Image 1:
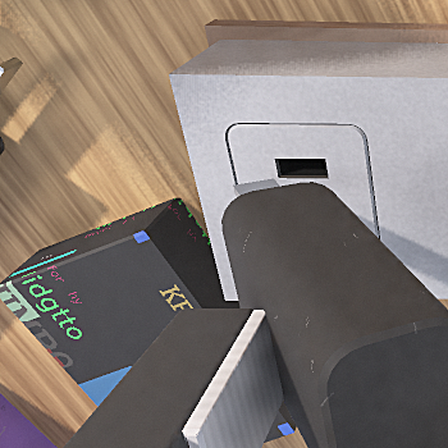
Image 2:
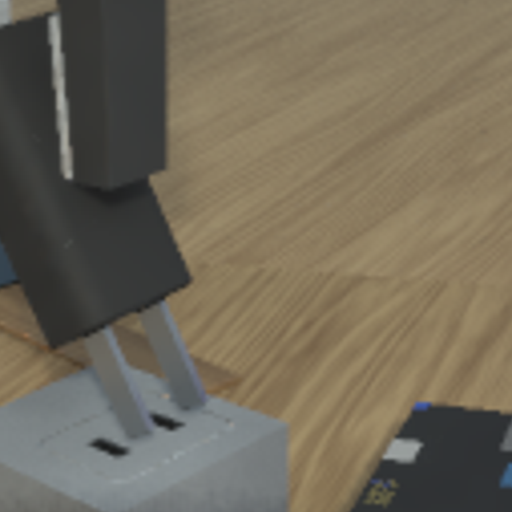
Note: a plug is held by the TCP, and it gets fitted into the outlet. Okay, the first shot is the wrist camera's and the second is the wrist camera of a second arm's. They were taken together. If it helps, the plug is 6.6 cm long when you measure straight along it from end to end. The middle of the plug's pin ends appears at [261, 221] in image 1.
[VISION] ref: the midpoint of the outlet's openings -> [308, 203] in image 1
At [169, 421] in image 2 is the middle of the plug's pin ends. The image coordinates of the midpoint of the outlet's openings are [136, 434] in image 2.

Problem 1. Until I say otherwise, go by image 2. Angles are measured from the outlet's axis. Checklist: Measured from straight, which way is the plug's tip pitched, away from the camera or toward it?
The tip is pitched 21° toward the camera.

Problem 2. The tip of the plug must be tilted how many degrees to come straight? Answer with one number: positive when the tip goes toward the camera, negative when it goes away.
-21°

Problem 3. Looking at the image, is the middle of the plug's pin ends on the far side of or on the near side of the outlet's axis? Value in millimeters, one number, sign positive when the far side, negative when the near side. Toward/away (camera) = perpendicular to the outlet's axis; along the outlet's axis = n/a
-4.0

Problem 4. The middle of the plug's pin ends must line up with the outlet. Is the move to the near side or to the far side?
Far side
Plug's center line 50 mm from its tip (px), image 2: [42, 138]
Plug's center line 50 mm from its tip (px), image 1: [360, 360]
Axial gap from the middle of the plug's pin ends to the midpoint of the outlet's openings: 4.0 mm

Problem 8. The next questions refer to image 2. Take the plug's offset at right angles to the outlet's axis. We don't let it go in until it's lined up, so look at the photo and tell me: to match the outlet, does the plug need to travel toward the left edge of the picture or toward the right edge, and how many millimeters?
Toward the left edge, 5.8 mm

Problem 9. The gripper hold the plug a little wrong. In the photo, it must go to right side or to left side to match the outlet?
Left side
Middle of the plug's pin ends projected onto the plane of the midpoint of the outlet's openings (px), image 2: [170, 442]
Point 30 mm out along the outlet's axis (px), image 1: [254, 291]
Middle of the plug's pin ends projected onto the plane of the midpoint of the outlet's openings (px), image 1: [268, 211]
